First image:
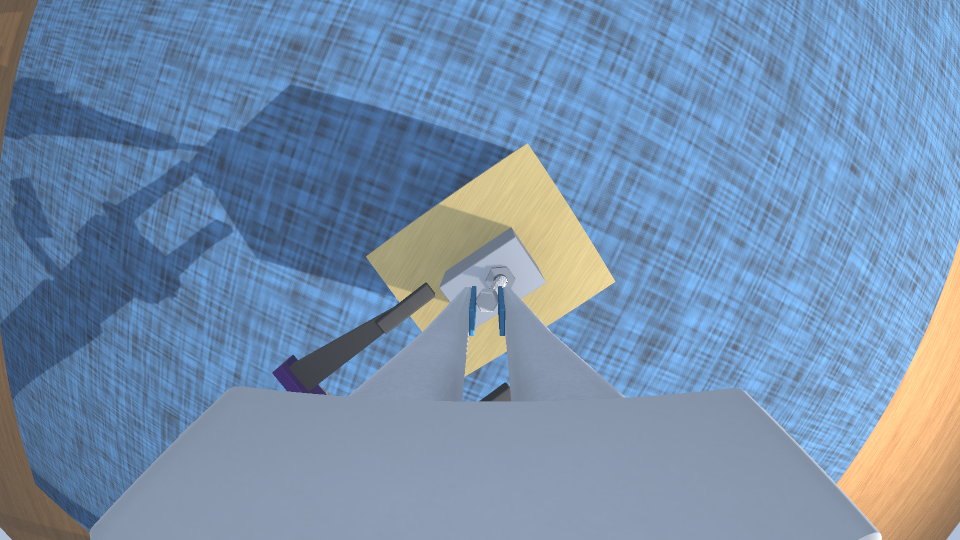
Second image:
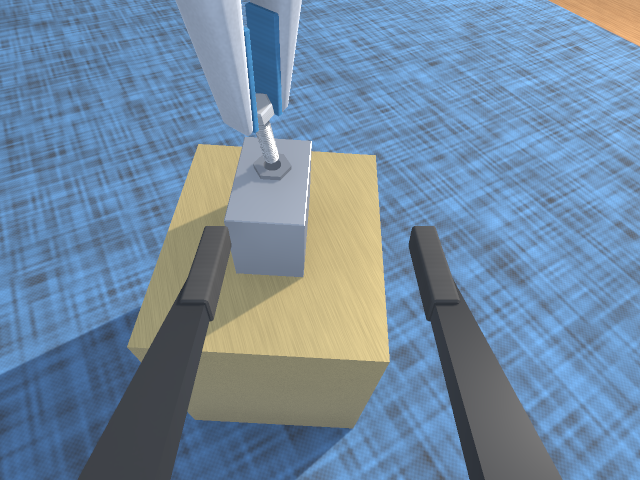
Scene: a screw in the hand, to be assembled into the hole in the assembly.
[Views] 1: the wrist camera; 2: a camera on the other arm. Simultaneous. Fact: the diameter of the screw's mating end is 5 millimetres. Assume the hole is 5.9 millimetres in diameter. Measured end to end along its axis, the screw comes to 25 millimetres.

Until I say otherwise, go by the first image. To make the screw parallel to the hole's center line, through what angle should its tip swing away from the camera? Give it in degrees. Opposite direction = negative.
2
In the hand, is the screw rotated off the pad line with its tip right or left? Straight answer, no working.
Right
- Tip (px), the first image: (501, 281)
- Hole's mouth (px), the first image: (500, 280)
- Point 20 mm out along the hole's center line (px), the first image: (501, 294)
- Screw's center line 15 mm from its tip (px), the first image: (492, 293)
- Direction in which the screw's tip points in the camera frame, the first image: [0.27, -0.29, 0.92]
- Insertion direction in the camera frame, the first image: [0.02, -0.24, 0.97]
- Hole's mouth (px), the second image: (272, 164)
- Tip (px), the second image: (271, 157)
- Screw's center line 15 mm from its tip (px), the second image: (262, 127)
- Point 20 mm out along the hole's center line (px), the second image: (268, 112)
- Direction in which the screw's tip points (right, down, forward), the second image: [0.06, 0.38, 0.92]
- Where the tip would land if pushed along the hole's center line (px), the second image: (272, 163)
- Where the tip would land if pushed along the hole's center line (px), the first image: (501, 279)
